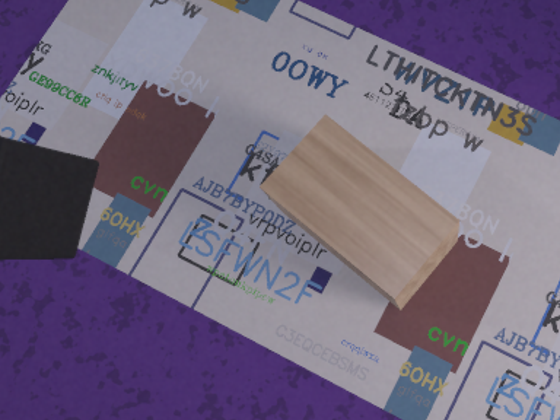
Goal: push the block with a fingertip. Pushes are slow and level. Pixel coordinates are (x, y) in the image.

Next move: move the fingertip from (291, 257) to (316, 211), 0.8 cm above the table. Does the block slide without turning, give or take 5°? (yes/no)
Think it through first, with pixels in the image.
In the image, it goes mostly up.
The center of mass is at (364, 215). Projected to the push's height, it's at (368, 223).
The push's line passes left of the center of mass.
Pushing up, left of the center of mass, turns it clockwise.
Answer: no
